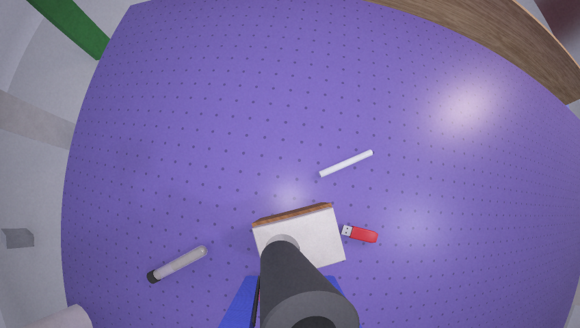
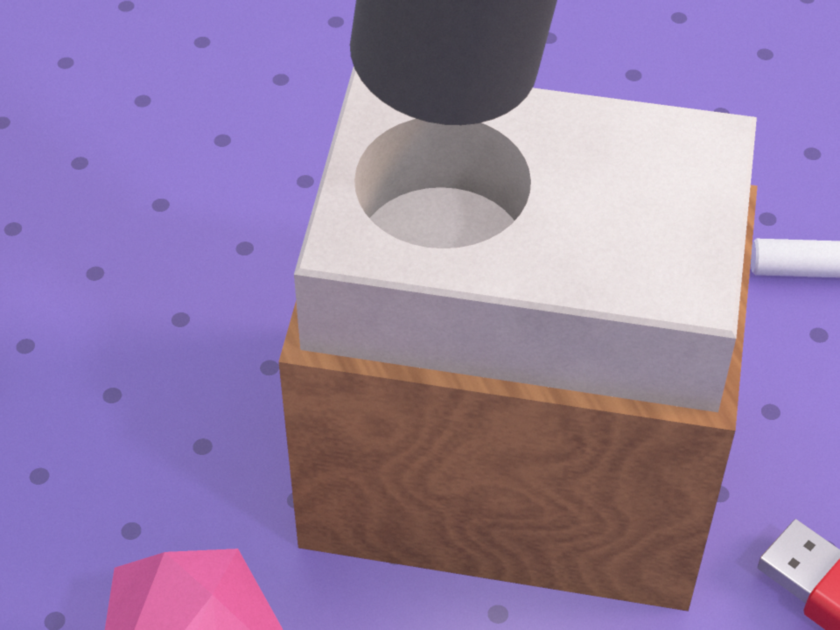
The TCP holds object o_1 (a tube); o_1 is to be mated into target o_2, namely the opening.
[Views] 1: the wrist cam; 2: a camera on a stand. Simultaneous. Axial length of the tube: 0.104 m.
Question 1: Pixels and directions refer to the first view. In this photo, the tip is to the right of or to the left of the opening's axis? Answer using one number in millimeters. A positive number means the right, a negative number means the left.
0
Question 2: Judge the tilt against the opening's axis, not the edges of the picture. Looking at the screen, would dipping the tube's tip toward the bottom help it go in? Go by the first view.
No
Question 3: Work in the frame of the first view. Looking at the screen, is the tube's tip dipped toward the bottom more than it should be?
Yes
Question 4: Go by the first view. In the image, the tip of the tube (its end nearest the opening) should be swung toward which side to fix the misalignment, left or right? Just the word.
right
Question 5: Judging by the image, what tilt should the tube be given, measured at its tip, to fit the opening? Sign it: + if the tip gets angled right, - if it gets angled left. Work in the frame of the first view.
7.2°
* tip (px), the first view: (280, 260)
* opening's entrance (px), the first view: (282, 250)
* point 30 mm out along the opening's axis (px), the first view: (280, 260)
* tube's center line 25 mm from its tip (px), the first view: (284, 269)
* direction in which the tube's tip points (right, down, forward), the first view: [-0.12, 0.20, 0.97]
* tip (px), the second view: (444, 54)
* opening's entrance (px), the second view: (442, 180)
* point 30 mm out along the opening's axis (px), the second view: (445, 52)
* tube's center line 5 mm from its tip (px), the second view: (449, 31)
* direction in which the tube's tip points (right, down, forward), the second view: [-0.13, 0.59, 0.80]
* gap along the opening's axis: 30 mm
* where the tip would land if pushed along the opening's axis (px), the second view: (442, 180)
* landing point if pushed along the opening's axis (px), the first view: (282, 251)
